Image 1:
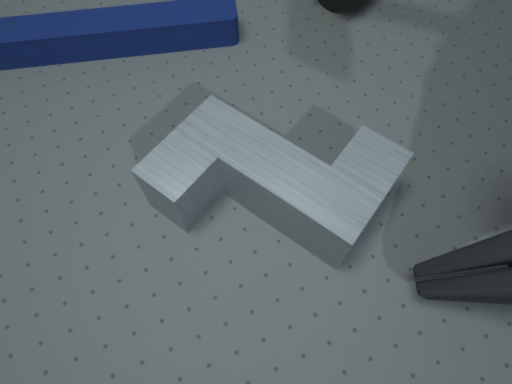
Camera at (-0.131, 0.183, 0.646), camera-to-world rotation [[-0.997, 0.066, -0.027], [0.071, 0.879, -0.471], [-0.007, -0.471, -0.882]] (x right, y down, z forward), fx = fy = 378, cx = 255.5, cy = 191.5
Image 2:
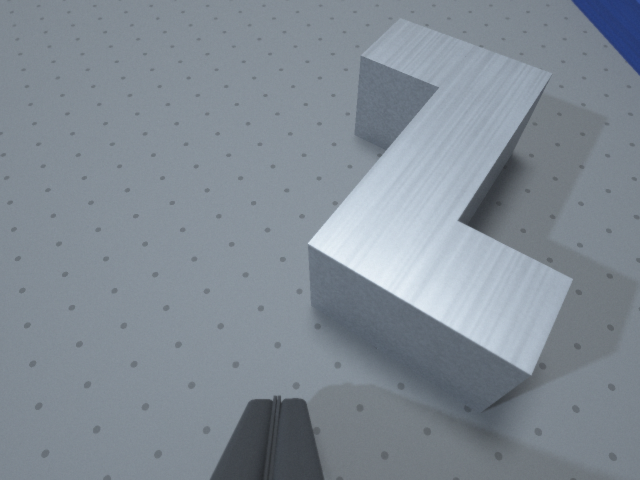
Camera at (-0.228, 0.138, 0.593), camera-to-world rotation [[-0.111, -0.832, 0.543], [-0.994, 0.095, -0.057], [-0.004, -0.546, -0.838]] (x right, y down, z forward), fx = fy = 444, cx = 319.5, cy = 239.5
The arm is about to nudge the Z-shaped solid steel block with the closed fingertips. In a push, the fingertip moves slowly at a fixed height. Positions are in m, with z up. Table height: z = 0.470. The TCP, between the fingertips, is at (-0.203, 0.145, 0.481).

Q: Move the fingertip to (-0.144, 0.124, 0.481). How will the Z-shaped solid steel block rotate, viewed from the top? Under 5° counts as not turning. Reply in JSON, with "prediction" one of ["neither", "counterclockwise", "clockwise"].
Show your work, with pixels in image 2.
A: The push goes from (278, 412) to (334, 209).
In image 2, it goes mostly up.
The center of mass is at (434, 187). Projected to the push's height, it's at (429, 200).
The push's line passes left of the center of mass.
Pushing up, left of the center of mass, turns it clockwise.
Answer: {"prediction": "clockwise"}

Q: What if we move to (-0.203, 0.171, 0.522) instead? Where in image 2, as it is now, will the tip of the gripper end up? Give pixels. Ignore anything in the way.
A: (95, 374)
